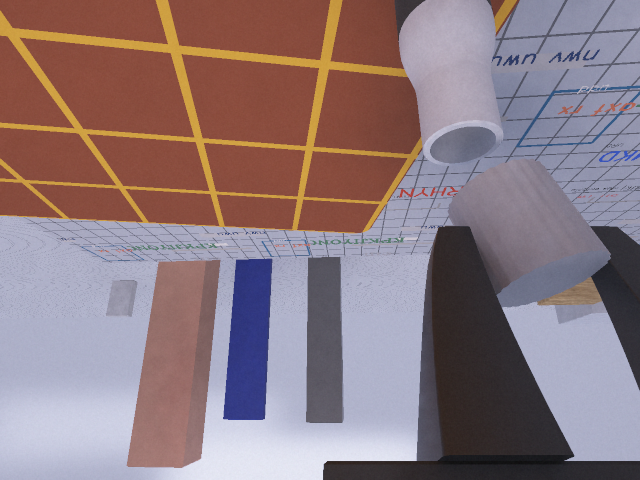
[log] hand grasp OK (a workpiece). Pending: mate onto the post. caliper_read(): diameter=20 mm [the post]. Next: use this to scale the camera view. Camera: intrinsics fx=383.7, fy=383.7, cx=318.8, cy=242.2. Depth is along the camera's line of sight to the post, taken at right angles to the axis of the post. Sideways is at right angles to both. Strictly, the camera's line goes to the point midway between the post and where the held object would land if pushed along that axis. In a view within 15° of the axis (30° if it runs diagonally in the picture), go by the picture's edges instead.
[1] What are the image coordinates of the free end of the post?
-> (462, 146)
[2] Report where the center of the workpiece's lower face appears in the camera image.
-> (495, 194)
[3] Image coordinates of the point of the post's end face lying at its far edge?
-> (466, 164)
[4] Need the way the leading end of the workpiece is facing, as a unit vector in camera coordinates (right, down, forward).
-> [-0.23, -0.82, 0.53]
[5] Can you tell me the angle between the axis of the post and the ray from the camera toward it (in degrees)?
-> 57 degrees
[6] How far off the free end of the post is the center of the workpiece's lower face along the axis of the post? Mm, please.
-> 13.7 mm
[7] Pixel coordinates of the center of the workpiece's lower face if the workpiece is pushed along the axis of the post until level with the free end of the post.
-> (486, 148)
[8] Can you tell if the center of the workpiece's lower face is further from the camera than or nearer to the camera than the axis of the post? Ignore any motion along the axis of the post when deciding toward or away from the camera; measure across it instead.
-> further
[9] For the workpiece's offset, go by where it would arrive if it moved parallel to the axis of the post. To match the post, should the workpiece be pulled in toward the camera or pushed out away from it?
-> Pulled in
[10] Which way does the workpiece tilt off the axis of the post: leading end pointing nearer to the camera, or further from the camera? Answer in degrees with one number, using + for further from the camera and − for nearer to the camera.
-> 5
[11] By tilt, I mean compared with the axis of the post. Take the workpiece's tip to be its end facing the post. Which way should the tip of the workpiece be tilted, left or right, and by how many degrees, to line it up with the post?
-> Right, 17 degrees
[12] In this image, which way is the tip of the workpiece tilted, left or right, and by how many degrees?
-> Left, 17 degrees
